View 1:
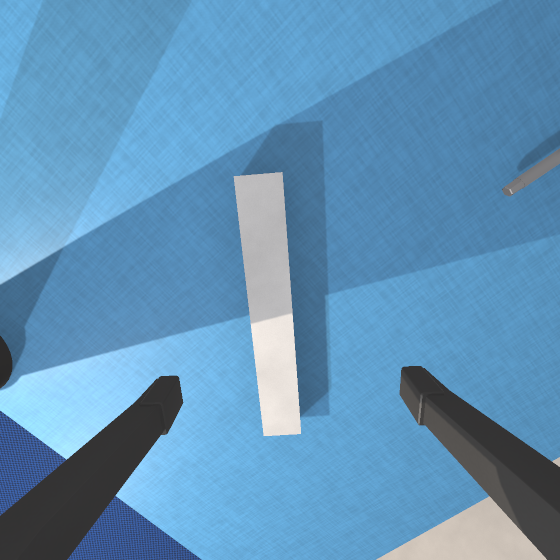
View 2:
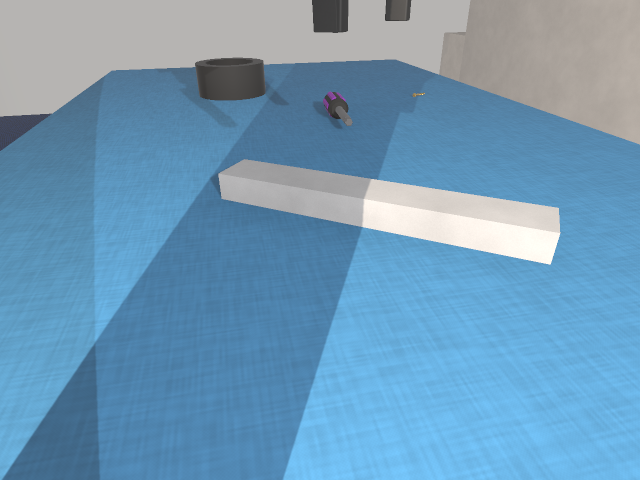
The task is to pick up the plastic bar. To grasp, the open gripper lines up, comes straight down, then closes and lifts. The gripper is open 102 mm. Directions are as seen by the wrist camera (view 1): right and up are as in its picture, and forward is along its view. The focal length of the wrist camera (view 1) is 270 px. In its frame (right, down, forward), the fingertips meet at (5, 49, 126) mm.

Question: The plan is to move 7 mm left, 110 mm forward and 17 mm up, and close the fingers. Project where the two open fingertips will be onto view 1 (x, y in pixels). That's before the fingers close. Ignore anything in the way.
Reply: (219, 319) and (335, 314)

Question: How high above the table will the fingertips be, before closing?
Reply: 11 mm

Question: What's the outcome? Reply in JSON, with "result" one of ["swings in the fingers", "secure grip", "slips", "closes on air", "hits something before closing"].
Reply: {"result": "secure grip"}

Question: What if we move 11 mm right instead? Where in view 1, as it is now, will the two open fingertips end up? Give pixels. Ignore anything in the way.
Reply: (204, 389) and (423, 381)
